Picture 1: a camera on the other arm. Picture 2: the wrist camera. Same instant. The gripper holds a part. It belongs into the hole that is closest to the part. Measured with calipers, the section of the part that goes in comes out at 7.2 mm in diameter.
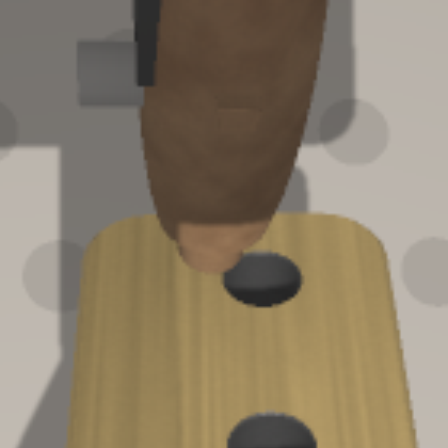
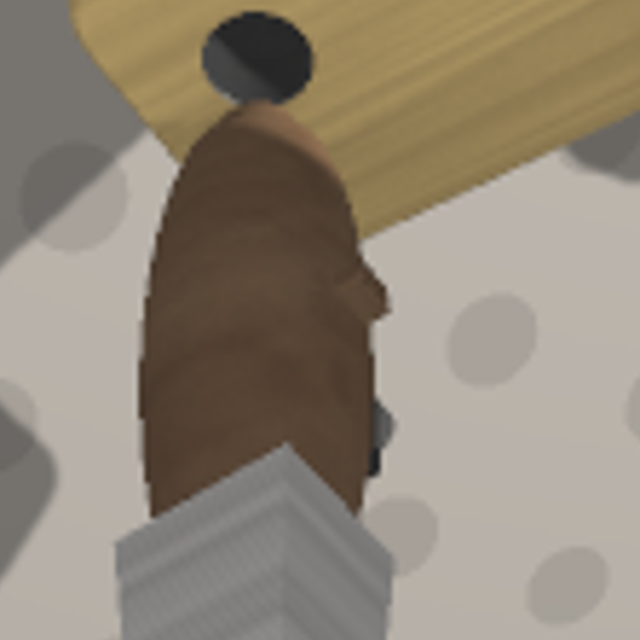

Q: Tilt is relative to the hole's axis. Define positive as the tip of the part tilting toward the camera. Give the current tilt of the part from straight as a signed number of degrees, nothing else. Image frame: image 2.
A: -7
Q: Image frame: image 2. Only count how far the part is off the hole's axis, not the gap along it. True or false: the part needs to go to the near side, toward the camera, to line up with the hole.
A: True
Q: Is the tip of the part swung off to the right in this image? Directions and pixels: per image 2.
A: No.
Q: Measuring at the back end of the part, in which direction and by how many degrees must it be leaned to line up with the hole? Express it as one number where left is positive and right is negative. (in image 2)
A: +2°
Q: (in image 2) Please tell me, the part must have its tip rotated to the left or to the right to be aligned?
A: To the right.
